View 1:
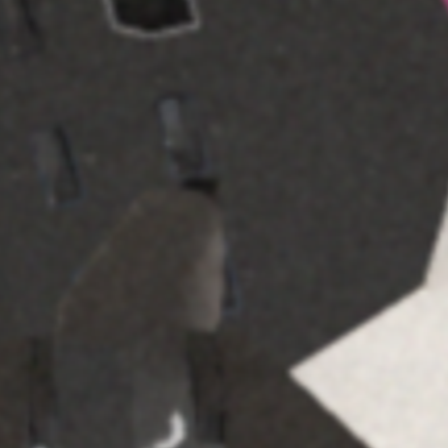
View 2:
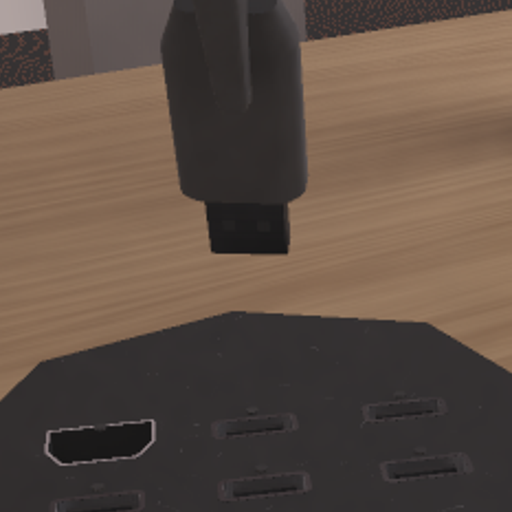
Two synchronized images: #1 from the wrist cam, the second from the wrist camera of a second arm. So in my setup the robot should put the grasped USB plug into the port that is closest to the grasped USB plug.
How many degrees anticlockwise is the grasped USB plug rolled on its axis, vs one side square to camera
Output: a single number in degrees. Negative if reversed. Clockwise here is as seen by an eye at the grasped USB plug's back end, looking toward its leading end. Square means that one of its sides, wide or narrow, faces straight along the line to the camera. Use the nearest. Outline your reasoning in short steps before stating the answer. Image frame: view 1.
Across its leading end, its midline runs from (186, 218) to (220, 222)
Square to the camera, that would run from (188, 211) to (218, 229)
So it's rolled about 27° anticlockwise
=> 27
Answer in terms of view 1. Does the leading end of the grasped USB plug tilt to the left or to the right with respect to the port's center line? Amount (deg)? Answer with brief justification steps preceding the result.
Leading end at (203, 220)
30 mm back along its center line: (133, 338)
If it were straight, that would be at (228, 330)
The difference has a component of 94.6 px to the left
At about 9.9 px/mm, that's 94.6 / 9.9 = 9.6 mm
Its back end leans asin(9.6 / 30) = 19° that way, so its leading end points to the right
=> Right, 19 deg
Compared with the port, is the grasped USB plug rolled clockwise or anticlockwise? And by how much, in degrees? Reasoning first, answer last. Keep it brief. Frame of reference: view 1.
Across its leading end, its midline runs from (186, 218) to (220, 222)
Matched to the port, that would run from (186, 222) to (220, 219)
So it's rolled about 13° clockwise
=> Clockwise, 13 deg
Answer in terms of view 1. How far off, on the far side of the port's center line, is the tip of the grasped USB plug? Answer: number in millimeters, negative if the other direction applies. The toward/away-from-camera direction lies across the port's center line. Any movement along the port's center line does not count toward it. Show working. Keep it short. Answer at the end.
View 1: leading end at (203, 220), port at (183, 136)
View 2: leading end at (251, 246), port at (254, 426)
Let g be the gap along the axis, d the offset away from view 1's camera, and s the offset to the right in view 1
s ≈ 0.1 mm
In view 1 it looks 11.1 mm out along the axis: 0.29 g + 0.96 d = 11.1
In view 2 it looks 27.9 mm out along the axis: 0.89 g + 0.01 d + 0.46 s = 27.9
Solving: g = 31.3 mm, d = 2.1 mm
=> 2.1
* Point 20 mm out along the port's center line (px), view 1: (192, 177)
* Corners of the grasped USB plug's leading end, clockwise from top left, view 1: (186, 175), (221, 178), (219, 264), (186, 260)
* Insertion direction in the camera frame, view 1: [-0.01, -0.49, 0.87]
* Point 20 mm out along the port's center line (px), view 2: (244, 314)
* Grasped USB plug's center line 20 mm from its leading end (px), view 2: (240, 138)
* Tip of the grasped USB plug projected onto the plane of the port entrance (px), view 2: (267, 424)
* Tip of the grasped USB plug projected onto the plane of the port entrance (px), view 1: (186, 148)
